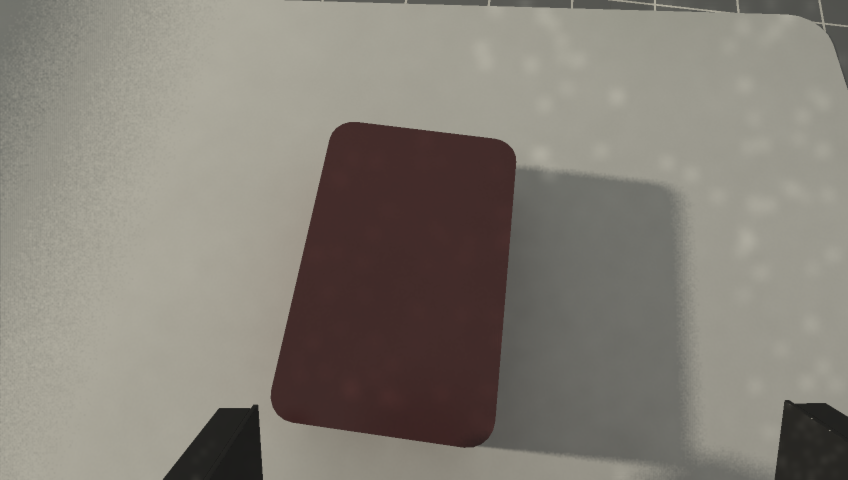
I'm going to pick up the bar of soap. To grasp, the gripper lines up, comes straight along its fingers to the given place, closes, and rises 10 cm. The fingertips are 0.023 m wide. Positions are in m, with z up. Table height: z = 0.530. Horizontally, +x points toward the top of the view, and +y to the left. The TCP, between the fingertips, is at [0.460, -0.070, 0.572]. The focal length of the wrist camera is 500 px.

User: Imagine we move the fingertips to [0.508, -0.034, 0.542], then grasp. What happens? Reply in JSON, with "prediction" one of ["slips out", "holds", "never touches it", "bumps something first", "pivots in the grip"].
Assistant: {"prediction": "holds"}

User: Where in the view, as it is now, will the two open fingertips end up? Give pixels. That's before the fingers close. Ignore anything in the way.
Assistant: [186, 271] and [545, 269]
